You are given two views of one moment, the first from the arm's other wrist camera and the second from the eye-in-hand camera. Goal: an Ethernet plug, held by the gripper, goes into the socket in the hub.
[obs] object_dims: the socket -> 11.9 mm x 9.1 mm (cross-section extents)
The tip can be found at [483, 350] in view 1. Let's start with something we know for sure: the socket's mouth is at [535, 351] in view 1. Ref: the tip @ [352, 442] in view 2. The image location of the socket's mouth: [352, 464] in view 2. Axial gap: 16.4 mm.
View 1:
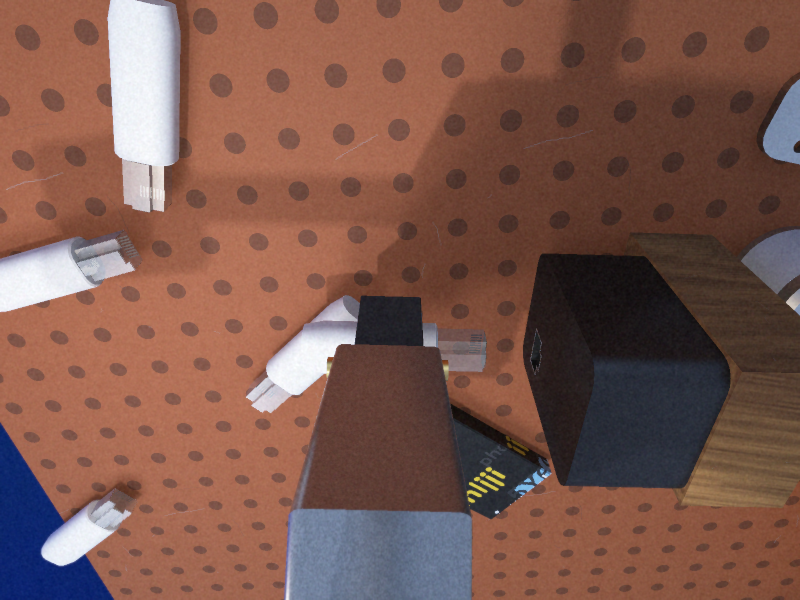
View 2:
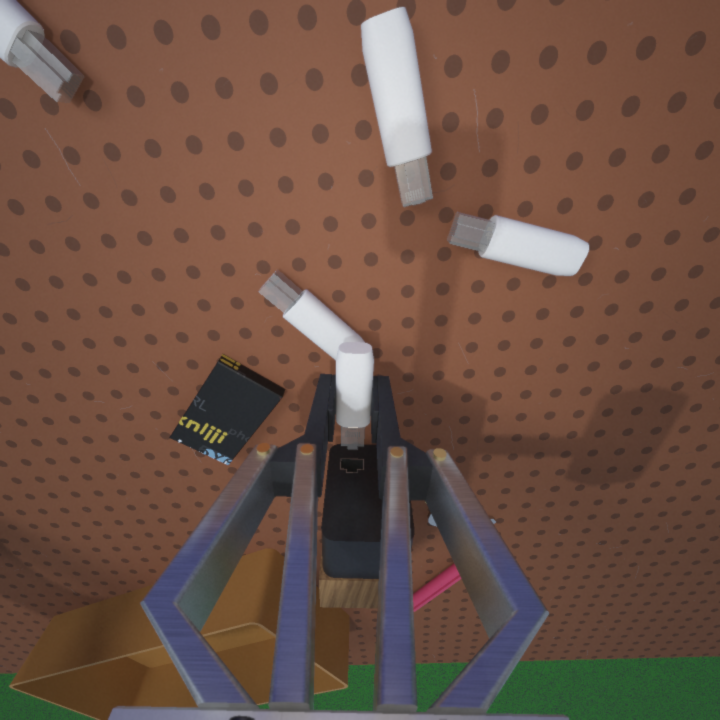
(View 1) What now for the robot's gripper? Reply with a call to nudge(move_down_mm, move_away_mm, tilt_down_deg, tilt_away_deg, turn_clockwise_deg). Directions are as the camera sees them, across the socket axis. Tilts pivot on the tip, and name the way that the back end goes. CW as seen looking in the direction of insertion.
nudge(-0.1, 0.0, 0, 0, 0)
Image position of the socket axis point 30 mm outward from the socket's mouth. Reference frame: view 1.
[440, 349]
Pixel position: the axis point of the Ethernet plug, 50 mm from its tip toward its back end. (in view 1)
[324, 347]
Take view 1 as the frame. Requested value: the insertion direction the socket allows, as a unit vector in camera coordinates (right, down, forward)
[1.00, 0.03, 0.01]
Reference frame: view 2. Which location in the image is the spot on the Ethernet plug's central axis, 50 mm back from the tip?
[354, 359]
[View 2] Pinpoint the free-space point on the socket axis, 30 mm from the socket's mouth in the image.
[353, 421]
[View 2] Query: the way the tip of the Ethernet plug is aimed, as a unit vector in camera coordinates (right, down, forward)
[-0.03, 0.85, 0.53]
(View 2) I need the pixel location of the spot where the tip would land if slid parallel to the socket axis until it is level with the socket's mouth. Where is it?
[351, 464]
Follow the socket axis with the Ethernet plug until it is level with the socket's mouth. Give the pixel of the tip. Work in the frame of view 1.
[535, 352]
